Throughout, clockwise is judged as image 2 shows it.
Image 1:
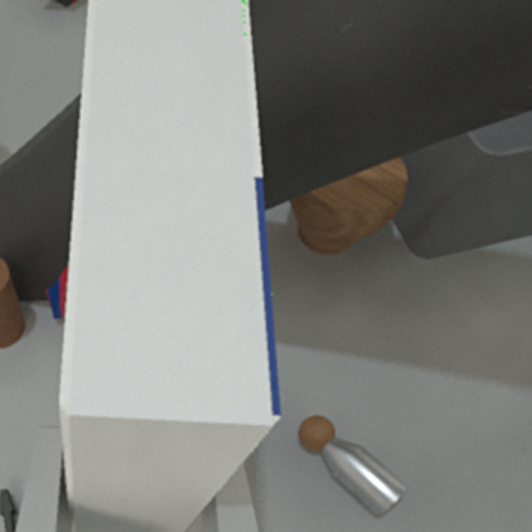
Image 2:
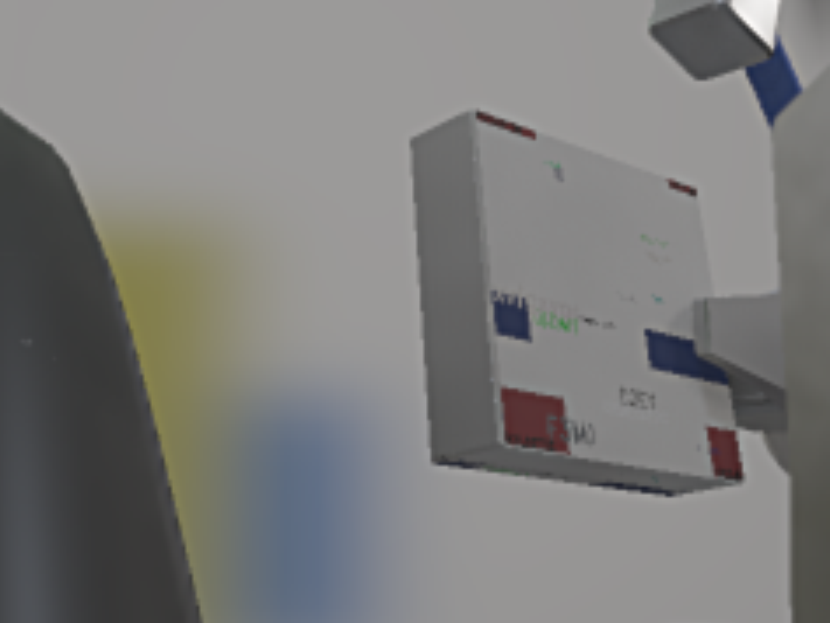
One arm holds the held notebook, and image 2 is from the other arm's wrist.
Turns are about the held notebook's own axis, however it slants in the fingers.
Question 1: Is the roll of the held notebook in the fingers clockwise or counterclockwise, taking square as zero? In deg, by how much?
Counterclockwise, 5°
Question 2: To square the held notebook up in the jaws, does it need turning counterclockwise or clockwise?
Clockwise
